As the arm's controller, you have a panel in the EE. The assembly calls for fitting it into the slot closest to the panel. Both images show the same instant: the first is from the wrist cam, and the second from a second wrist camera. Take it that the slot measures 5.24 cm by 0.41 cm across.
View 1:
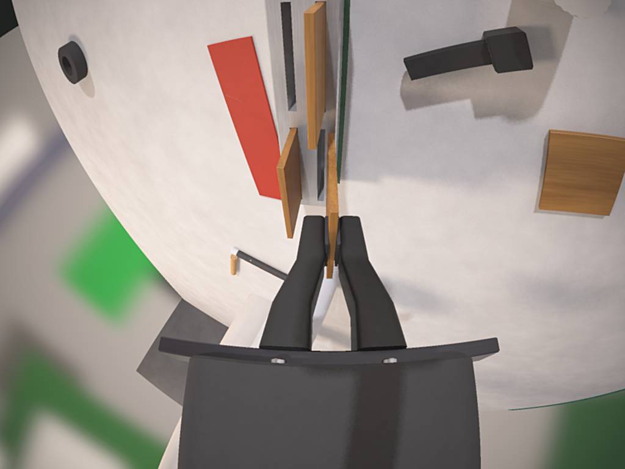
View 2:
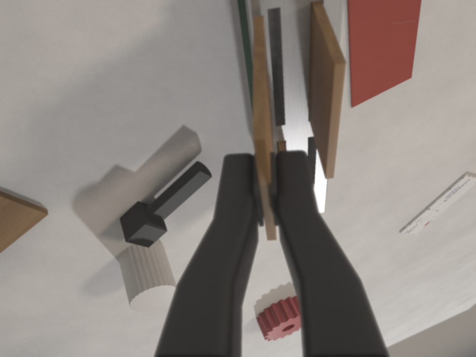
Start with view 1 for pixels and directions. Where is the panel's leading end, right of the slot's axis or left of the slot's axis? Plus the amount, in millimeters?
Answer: right, 5.1 mm

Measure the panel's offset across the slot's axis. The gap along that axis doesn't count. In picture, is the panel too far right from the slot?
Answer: Yes

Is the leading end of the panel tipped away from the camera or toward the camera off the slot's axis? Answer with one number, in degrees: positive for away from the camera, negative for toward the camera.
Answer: +1.1

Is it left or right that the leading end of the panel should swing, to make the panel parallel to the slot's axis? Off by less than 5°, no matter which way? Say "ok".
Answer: right

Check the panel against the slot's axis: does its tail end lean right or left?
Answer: right
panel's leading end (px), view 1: (329, 172)
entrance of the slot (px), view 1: (320, 169)
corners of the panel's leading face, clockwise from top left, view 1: (327, 132), (334, 132), (331, 203), (325, 203)
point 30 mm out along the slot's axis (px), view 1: (313, 209)
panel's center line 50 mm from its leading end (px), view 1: (331, 249)
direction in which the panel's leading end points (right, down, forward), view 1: [0.02, -0.81, 0.59]
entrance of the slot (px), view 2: (277, 75)
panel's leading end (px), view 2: (264, 80)
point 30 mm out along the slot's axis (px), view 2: (291, 135)
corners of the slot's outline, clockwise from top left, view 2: (267, 9), (280, 7), (285, 125), (275, 126)
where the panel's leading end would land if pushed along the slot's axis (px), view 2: (263, 77)
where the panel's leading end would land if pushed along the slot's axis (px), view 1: (330, 169)
